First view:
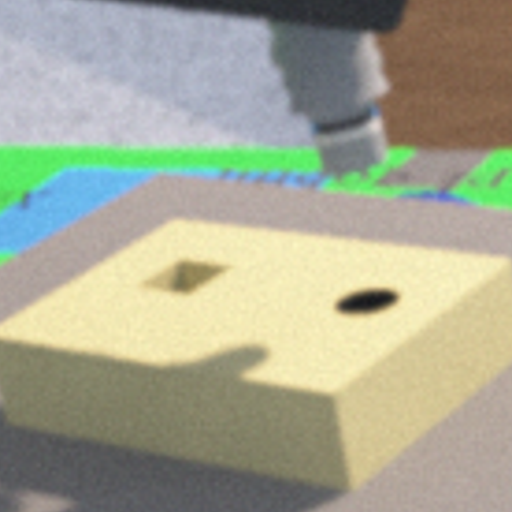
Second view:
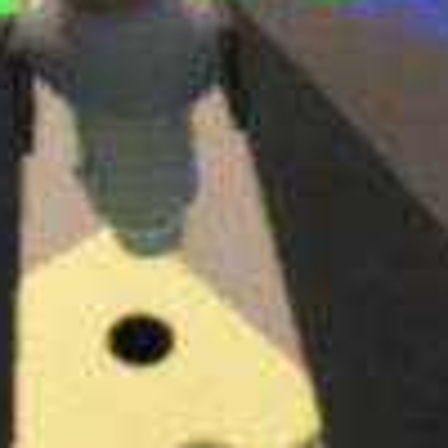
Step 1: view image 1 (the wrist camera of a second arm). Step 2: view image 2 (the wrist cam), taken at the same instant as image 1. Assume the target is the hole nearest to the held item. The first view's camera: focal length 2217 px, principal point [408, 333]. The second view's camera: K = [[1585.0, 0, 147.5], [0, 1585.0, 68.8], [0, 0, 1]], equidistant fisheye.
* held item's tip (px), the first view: [355, 166]
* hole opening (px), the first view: [367, 301]
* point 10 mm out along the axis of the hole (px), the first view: [352, 219]
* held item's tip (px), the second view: [150, 231]
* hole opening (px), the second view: [140, 340]
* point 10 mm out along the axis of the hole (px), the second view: [142, 280]
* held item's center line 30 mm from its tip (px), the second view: [116, 19]
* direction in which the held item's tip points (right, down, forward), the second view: [0.10, 0.69, 0.72]
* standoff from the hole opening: 16.3 mm
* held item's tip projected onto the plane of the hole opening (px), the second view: [146, 331]
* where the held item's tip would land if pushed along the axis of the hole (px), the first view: [378, 301]
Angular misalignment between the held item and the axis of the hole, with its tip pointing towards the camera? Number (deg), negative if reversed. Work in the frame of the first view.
+6
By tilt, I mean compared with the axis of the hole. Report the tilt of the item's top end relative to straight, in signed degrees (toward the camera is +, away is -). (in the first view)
-6°
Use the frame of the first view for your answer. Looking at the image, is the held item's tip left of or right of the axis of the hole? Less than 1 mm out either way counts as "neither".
right
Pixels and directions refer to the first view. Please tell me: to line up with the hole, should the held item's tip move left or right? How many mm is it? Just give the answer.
left, 1.3 mm
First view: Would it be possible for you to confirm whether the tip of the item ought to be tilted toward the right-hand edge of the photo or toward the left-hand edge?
It ought to be tilted toward the left-hand edge.
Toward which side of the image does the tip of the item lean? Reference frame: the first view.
Right
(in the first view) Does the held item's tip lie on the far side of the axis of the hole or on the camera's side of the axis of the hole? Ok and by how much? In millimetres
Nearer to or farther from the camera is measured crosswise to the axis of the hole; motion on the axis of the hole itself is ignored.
camera's side, 0.4 mm
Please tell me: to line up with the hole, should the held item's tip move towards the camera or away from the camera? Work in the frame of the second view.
towards
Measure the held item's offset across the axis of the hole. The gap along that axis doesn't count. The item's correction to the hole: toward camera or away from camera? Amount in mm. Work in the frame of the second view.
Toward camera, 1.2 mm.
